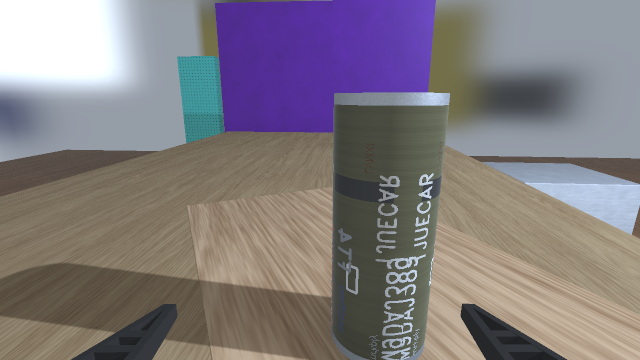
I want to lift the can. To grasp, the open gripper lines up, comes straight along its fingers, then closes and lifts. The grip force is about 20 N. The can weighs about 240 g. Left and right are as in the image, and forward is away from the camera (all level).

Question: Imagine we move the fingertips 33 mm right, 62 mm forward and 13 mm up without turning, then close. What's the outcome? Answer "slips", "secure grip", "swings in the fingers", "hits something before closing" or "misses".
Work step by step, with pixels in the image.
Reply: Open fingertips: (295, 205) and (476, 205)
Their height above the table: 80 mm
Way in: clear.
The fingers overlap it by 20 mm from their tips.
Width at the pads: 50 mm
Once gripped, the pads press on it about 15° from head-on.
Weight: about 240 g
Center of mass: (382, 224)
The pads can hold that.
Answer: secure grip

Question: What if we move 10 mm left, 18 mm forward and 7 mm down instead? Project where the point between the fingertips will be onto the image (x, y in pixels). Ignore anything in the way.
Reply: (293, 295)

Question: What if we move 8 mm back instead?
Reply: (319, 327)

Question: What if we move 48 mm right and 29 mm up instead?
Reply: (484, 224)
